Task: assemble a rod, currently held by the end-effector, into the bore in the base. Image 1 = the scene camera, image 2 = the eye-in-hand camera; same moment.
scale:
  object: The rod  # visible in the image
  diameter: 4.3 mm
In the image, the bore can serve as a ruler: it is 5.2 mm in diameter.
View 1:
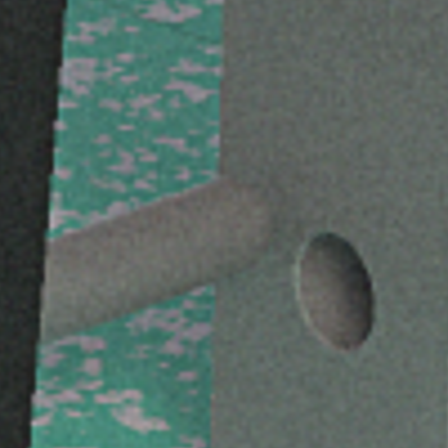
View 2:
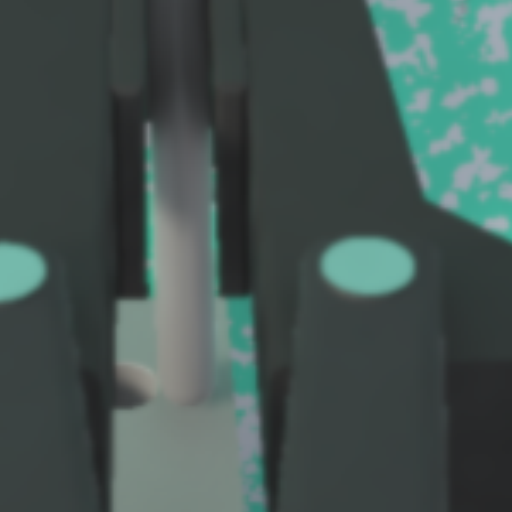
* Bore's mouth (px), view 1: (334, 292)
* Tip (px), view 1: (262, 213)
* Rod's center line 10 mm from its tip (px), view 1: (84, 278)
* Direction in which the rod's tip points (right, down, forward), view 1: [0.80, -0.31, 0.52]
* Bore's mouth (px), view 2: (121, 385)
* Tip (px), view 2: (188, 401)
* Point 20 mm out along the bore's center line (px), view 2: (113, 150)
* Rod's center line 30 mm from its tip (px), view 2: (177, 21)
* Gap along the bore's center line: 0 mm
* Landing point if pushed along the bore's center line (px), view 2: (188, 403)
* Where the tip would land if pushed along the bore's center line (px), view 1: (265, 212)

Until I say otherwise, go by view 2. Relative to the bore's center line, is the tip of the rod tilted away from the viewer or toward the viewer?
Toward

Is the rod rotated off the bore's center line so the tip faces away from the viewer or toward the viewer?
Toward

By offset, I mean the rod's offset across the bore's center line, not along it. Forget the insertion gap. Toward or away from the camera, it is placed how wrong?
Too much toward the camera

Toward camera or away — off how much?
2 mm toward the camera.

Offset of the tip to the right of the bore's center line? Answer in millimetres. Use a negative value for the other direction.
5

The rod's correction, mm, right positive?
-5 mm

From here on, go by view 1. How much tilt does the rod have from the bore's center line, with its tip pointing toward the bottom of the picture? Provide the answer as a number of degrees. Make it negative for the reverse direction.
-4
